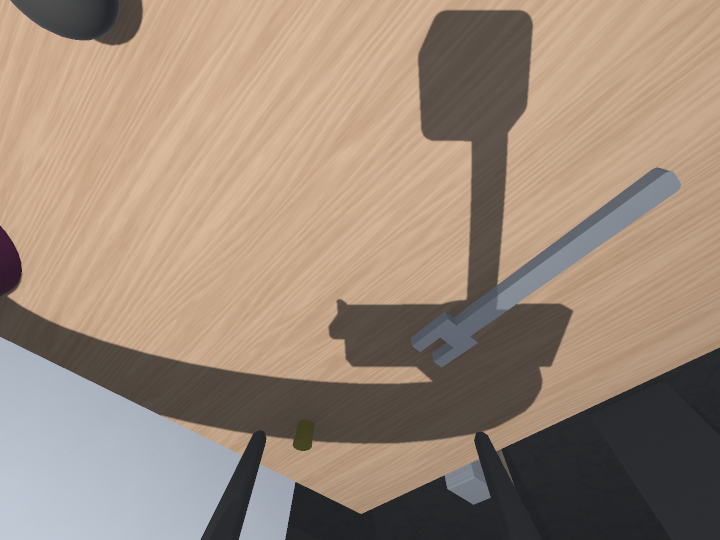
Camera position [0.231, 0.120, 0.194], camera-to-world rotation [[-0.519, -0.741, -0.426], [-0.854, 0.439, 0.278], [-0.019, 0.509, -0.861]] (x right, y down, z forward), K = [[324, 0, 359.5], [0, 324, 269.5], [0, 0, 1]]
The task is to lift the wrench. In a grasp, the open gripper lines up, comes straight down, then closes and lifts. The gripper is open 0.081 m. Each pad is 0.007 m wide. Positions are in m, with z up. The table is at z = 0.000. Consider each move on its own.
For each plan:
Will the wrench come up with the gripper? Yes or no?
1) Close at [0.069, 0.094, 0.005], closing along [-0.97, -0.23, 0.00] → Yes
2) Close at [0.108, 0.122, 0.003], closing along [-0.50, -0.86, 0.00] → No
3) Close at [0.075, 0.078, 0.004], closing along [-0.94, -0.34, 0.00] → No
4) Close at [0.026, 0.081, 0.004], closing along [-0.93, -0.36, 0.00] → No
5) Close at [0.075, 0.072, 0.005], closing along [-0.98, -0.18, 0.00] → Yes
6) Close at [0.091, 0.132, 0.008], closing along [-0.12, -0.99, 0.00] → No
